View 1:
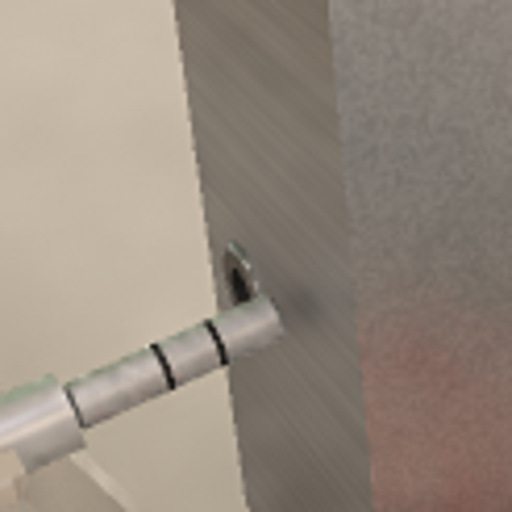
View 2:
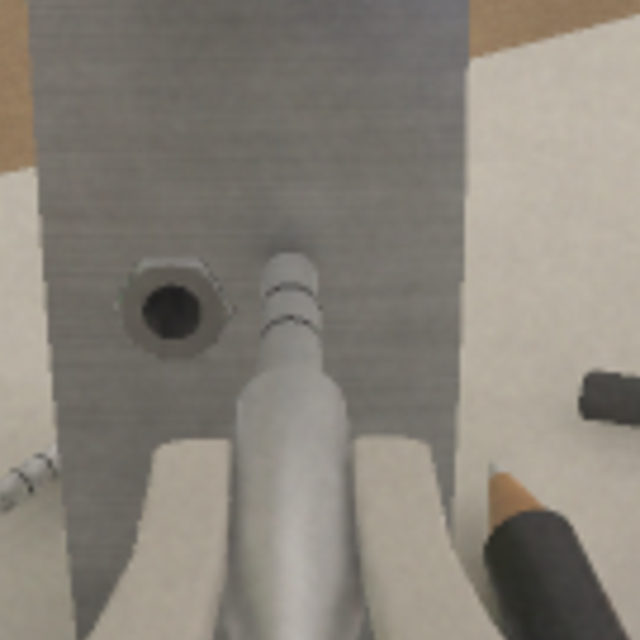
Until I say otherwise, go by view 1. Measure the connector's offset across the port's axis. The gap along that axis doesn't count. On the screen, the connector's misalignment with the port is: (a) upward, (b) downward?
(b) downward
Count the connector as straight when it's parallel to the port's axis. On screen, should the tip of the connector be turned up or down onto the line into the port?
down
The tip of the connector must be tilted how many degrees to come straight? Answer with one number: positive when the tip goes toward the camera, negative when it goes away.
-3.0°
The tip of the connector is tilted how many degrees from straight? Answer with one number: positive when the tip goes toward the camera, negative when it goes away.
+3.0°
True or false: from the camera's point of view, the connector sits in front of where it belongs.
True
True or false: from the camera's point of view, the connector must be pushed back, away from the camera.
True
